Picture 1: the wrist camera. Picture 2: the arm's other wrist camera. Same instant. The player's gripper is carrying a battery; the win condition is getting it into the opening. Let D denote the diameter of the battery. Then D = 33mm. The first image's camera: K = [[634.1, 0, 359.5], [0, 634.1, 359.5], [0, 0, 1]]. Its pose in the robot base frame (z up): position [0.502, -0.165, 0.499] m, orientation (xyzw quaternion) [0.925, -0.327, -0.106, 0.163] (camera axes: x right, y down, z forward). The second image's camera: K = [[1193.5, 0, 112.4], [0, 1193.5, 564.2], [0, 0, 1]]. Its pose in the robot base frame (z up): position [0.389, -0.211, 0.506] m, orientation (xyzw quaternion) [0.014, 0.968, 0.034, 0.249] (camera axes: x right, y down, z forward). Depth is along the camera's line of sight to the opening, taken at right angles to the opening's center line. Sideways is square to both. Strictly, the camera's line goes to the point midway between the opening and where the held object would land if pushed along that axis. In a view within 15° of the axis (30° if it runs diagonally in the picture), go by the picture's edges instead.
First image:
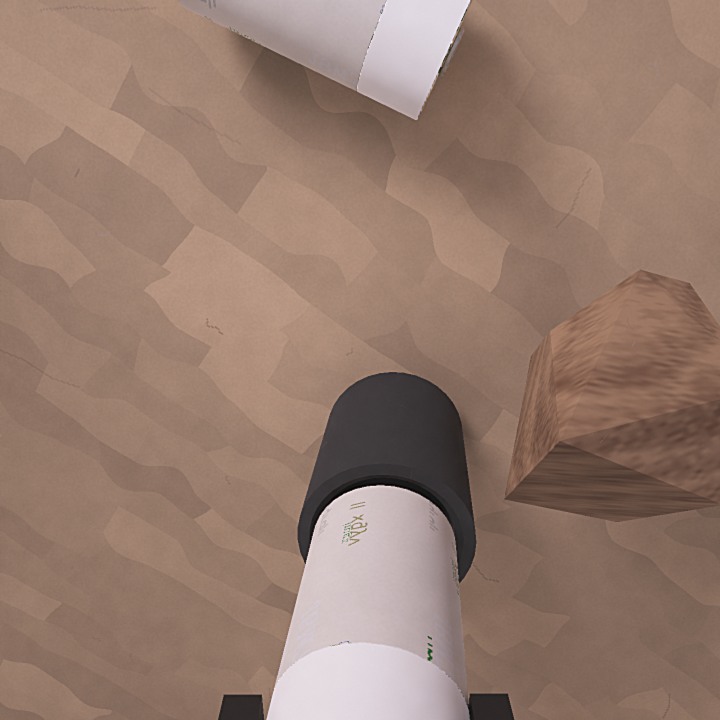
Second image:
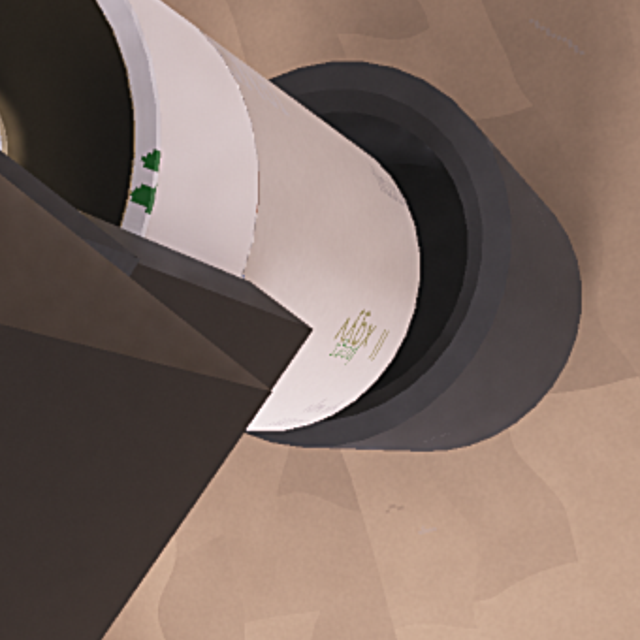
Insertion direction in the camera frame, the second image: [0.48, -0.07, 0.87]
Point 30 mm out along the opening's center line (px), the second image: [209, 209]
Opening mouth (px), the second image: [316, 258]
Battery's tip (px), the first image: [383, 545]
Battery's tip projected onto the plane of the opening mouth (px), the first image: [385, 526]
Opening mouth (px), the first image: [385, 541]

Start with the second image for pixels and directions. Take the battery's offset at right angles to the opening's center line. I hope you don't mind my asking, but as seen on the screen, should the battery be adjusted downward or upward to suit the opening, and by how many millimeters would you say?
Upward, 4.2 mm
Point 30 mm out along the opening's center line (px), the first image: [378, 636]
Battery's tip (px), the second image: [273, 282]
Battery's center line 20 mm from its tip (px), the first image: [378, 609]
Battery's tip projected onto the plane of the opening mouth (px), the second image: [295, 290]
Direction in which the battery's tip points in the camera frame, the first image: [0.09, -0.37, 0.93]
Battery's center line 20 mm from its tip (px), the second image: [197, 255]

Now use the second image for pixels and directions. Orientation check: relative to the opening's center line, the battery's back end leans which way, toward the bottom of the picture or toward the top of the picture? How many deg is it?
0.3° down

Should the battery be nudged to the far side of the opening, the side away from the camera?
No
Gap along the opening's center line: 7.2 mm
